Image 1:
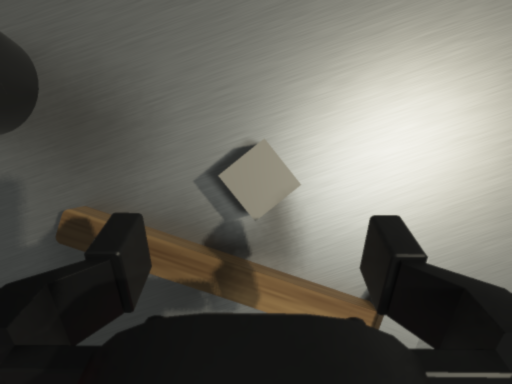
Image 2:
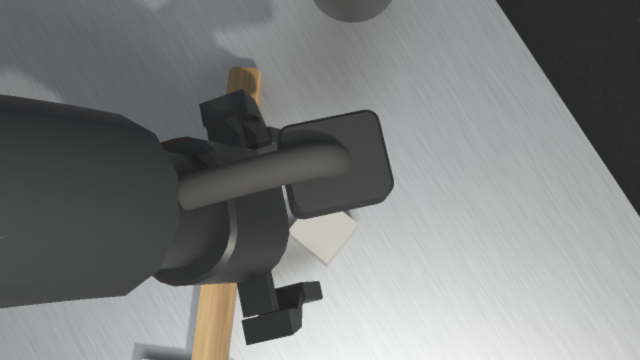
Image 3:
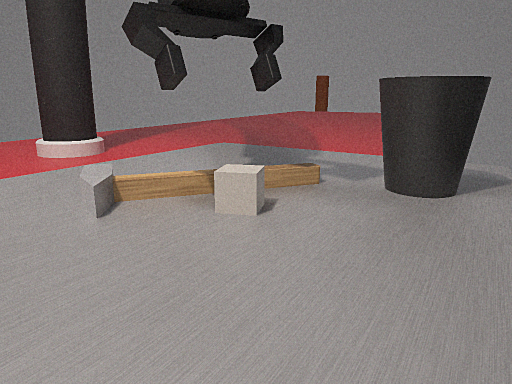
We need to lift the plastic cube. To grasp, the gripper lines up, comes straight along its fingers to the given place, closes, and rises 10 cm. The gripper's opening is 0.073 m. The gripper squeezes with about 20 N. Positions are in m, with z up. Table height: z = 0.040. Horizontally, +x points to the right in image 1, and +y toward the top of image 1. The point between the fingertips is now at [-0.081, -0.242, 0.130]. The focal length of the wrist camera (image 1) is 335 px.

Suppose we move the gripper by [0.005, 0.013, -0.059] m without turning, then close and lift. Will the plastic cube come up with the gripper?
No
